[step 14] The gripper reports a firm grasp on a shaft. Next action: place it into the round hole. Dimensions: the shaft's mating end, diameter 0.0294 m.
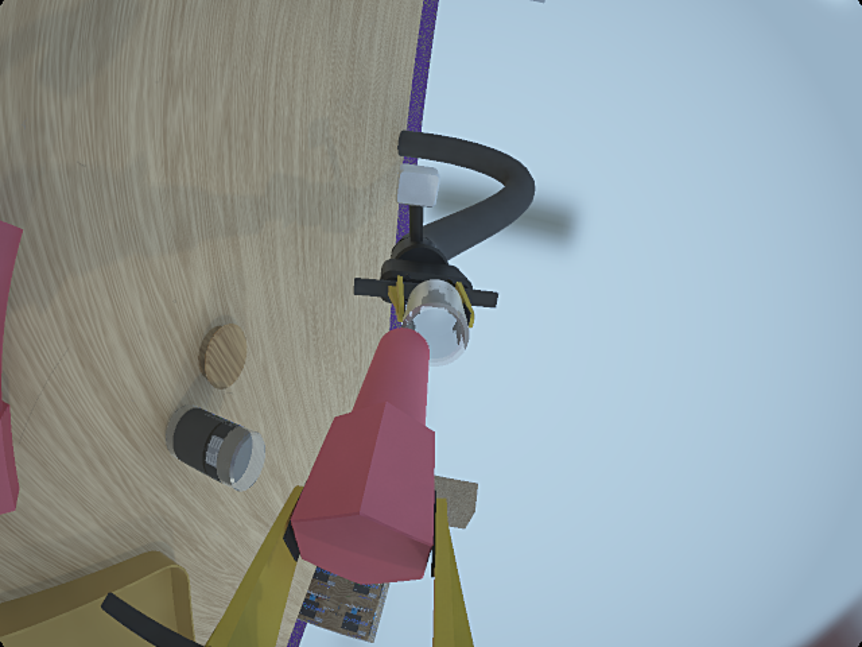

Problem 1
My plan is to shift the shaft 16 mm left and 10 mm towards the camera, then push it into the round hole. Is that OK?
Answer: Not yet. That move goes the wrong way. Shift the shaft 16 mm right and 10 mm towards the camera. Then push it straight in.
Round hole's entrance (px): [434, 335]
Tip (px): [403, 352]
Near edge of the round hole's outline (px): [438, 310]
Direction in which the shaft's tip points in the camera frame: [0.02, -0.35, 0.94]
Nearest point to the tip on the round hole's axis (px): [434, 338]
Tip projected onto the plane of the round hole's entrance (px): [404, 349]
